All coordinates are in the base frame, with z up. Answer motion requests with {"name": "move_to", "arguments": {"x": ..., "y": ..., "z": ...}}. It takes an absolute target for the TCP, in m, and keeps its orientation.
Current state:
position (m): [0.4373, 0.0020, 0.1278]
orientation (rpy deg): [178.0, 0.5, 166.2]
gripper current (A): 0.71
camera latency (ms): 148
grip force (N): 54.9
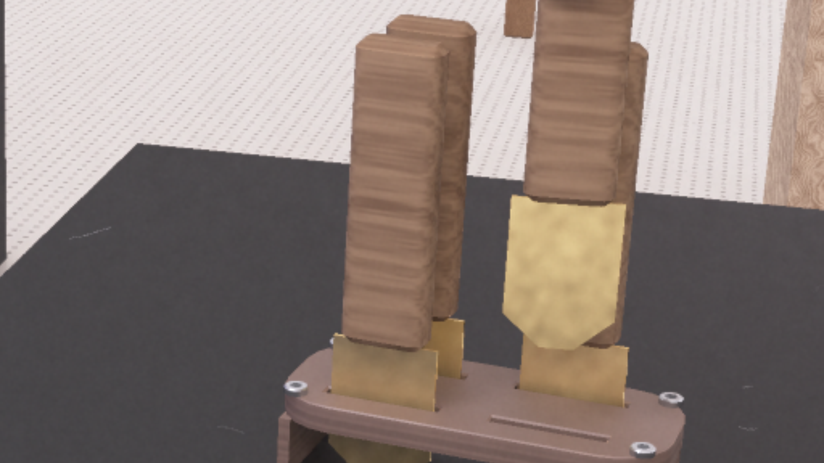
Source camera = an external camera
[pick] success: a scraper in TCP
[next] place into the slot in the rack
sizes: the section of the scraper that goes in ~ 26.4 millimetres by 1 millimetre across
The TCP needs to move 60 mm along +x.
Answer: {"name": "move_to", "arguments": {"x": 0.4973, "y": 0.0020, "z": 0.1278}}

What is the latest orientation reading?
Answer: [178.0, 0.5, 166.2]

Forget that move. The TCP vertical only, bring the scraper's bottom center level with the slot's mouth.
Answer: {"name": "move_to", "arguments": {"x": 0.4373, "y": 0.0020, "z": 0.1083}}
